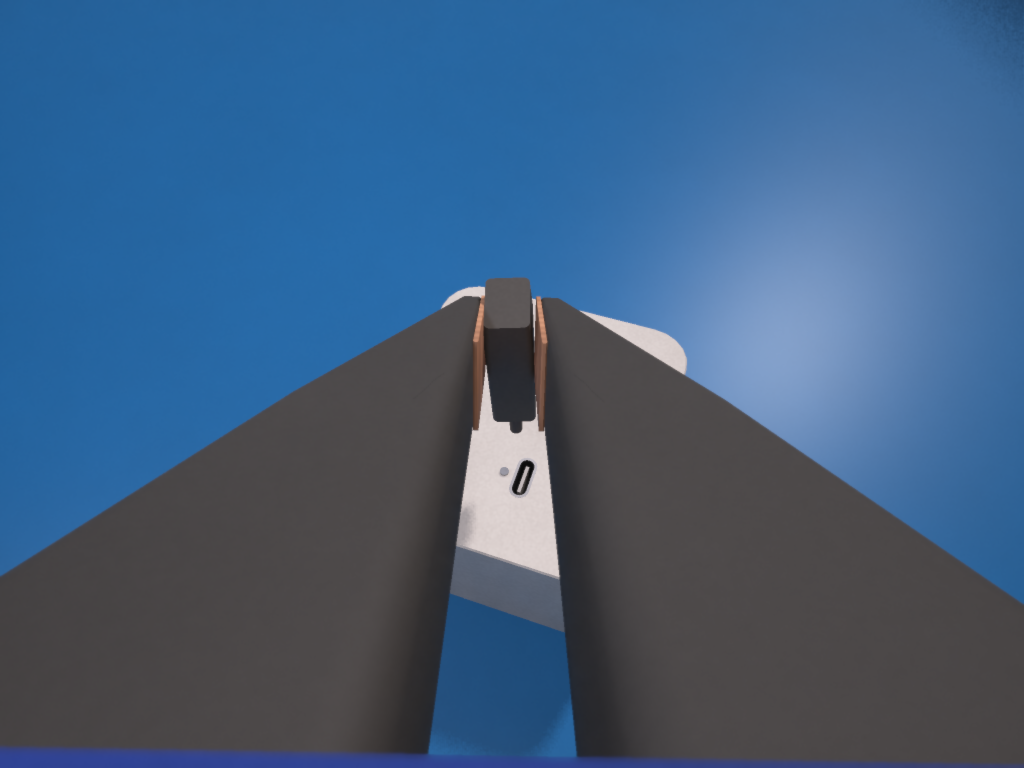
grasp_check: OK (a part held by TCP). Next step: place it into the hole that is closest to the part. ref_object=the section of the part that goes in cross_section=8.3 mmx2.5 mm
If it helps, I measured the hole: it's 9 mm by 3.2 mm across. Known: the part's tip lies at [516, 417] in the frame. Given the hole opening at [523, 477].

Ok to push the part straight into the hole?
Not yet. Swing the part's top 4° to the right, pivoting on its tip. Roll it 18° clockwise, as seen from its top. Move the part 2 mm to the right and 4 mm toward the viewer. Then push it straight in.

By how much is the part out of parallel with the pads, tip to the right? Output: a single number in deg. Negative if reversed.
4

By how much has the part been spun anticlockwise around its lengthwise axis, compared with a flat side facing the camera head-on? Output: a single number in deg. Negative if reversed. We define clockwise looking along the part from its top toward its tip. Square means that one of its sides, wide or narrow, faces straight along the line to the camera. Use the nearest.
-4

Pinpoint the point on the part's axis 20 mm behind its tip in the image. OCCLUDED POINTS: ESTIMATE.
[511, 354]

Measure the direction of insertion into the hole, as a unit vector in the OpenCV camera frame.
[-0.01, 0.59, 0.81]

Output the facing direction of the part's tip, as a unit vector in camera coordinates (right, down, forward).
[0.05, 0.60, 0.80]

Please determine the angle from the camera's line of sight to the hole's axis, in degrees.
28

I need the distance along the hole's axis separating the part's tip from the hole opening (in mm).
18

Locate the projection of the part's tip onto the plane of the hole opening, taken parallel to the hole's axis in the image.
[514, 460]

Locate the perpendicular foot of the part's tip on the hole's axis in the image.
[525, 434]

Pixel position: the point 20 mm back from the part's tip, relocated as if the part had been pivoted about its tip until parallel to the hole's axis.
[518, 356]
